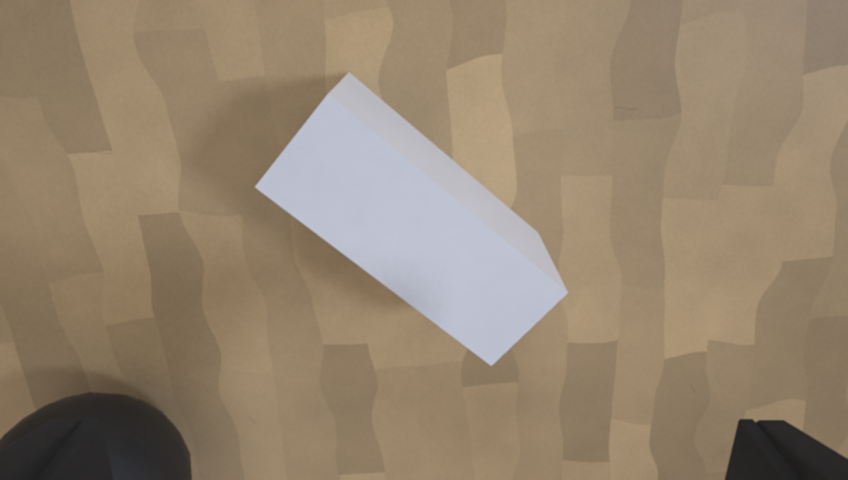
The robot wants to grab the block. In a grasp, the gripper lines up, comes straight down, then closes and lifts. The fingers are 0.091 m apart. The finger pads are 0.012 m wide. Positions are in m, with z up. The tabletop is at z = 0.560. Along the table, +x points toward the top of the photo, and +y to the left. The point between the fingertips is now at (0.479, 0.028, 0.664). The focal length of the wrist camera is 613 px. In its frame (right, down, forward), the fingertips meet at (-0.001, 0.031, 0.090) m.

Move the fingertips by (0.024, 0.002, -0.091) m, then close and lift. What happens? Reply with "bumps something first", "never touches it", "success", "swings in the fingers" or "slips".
success
